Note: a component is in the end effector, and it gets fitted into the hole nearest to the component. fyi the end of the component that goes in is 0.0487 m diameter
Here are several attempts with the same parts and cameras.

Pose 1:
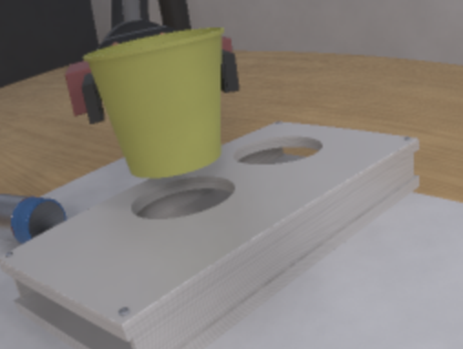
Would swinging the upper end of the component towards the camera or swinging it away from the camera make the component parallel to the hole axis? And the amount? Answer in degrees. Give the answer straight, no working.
0 degrees

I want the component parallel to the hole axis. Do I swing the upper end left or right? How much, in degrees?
0 degrees
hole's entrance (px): (182, 196)
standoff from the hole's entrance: 20.2 mm

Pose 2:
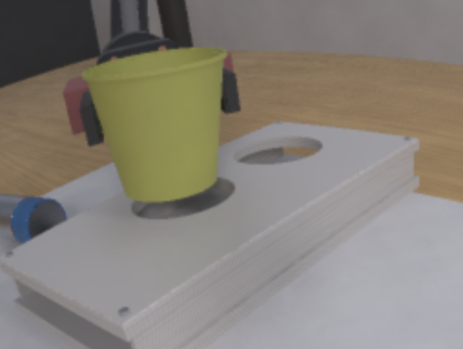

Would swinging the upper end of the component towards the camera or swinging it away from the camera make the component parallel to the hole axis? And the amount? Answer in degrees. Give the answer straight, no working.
away, 2 degrees

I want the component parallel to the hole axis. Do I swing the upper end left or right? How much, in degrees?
left, 3 degrees
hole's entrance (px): (182, 196)
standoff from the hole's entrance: 11.3 mm

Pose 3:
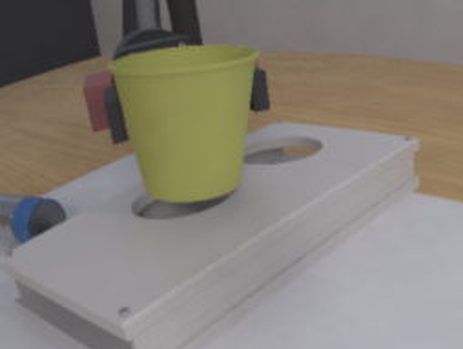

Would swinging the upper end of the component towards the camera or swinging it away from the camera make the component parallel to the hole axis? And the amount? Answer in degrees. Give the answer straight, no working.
away, 2 degrees

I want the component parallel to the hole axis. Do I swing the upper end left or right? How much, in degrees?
left, 5 degrees
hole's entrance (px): (182, 196)
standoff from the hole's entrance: 11.7 mm

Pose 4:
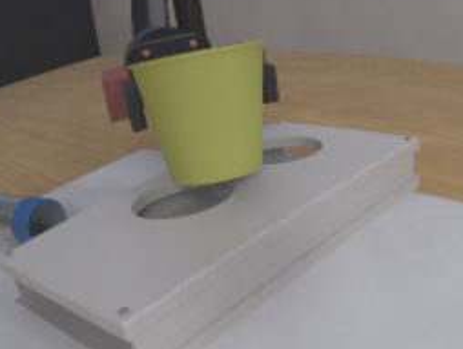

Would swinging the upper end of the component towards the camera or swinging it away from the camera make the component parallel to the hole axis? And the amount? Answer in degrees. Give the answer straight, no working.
towards, 6 degrees

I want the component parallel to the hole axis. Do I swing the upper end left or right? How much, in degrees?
right, 1 degree
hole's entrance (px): (182, 196)
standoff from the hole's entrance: 10.2 mm

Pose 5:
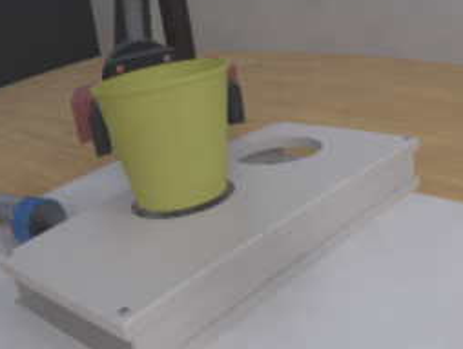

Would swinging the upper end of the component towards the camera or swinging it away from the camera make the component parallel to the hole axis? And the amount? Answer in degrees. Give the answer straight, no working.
0 degrees

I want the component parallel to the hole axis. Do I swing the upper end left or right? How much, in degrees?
0 degrees
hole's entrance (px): (182, 196)
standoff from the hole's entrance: 3.5 mm
